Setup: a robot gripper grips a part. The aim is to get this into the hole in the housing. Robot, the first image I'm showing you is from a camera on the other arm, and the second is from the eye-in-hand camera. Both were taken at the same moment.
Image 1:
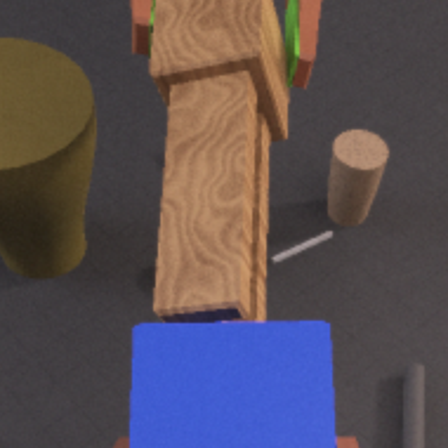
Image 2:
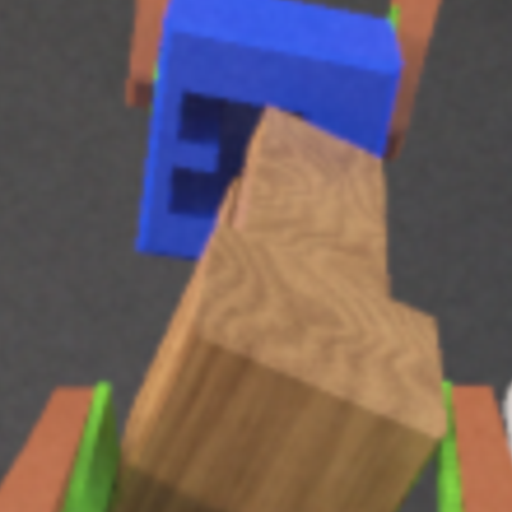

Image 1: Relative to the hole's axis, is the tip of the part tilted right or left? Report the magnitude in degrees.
Left, 2 deg

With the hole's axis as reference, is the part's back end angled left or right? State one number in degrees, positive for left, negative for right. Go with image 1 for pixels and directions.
-2

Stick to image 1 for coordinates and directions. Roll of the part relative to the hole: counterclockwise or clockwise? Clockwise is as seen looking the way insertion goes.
Clockwise

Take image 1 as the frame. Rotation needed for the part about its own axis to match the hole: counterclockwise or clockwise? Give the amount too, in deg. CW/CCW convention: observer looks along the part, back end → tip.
Counterclockwise, 15 deg

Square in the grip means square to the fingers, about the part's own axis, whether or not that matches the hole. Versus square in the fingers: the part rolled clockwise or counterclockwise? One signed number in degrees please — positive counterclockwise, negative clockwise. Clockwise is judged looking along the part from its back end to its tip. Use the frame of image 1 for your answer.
-27

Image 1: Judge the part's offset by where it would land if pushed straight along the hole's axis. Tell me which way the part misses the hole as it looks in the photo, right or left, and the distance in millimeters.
Left, 12.9 millimeters

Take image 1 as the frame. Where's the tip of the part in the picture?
(211, 330)

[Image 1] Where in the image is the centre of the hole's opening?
(256, 363)

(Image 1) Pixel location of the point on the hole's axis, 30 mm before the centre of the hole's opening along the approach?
(255, 270)

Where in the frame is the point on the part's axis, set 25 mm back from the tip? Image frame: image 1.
(215, 254)

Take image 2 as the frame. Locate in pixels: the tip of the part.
(300, 184)

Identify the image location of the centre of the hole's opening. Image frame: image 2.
(237, 164)

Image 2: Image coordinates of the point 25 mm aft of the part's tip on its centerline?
(294, 231)

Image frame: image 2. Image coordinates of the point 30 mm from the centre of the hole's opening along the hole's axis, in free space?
(231, 219)

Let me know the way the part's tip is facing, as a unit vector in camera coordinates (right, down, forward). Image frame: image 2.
[-0.01, -0.54, 0.84]

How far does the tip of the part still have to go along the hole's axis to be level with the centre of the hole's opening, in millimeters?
9.7 mm

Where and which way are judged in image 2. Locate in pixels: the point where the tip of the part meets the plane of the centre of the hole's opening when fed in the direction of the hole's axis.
(299, 168)

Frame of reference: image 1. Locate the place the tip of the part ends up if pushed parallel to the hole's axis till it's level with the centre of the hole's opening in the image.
(211, 361)

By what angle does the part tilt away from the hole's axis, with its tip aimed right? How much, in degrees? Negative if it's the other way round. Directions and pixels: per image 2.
2

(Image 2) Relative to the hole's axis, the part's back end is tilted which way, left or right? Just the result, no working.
Left
